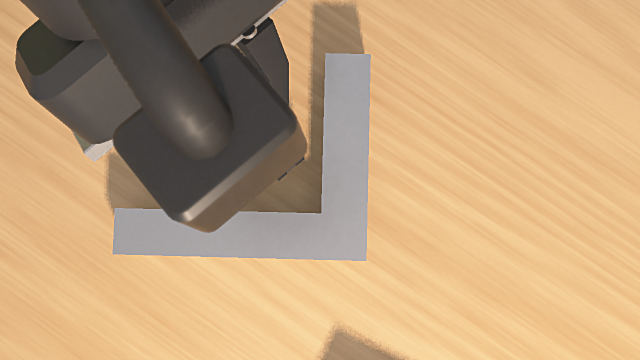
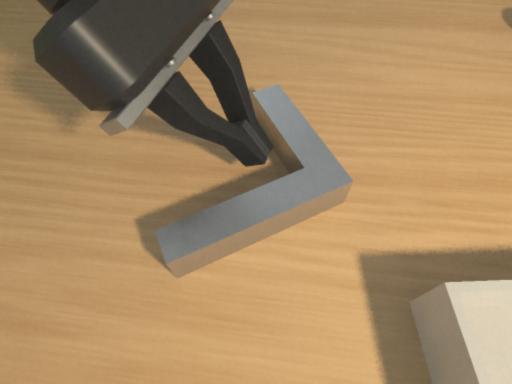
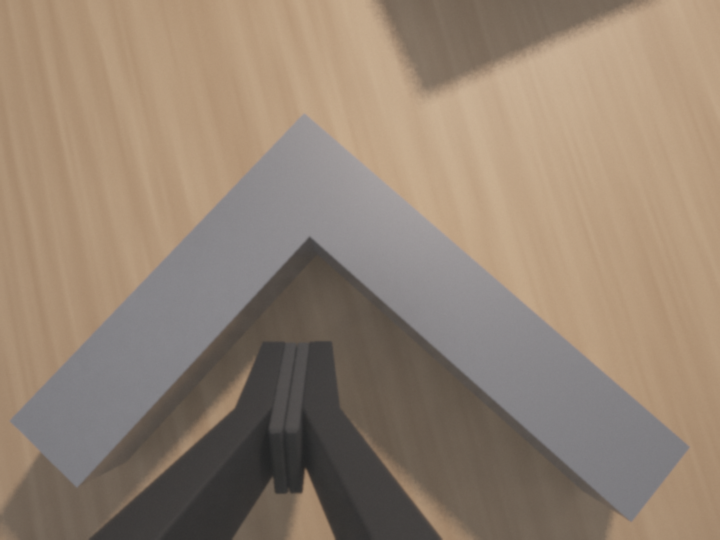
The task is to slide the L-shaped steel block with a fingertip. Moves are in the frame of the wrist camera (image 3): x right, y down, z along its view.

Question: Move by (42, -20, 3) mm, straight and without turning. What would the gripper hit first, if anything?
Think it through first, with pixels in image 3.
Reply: Path of the gripper's tip: (299, 371) to (498, 275)
Height above the table: 17 mm to 17 mm
After 15 mm, a finger hits the L-shaped steel block at (395, 311).
Answer: The L-shaped steel block

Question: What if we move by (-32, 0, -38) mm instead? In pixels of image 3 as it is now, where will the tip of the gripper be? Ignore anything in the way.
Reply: (36, 421)

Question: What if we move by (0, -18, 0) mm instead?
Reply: (299, 282)

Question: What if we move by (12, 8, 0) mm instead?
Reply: (358, 410)
